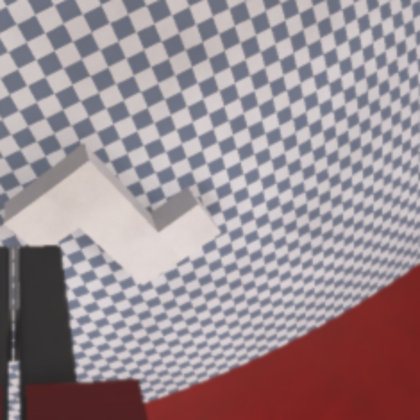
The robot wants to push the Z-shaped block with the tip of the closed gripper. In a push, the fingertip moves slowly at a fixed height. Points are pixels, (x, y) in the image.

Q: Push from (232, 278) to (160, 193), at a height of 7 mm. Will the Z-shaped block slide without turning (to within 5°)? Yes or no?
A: No
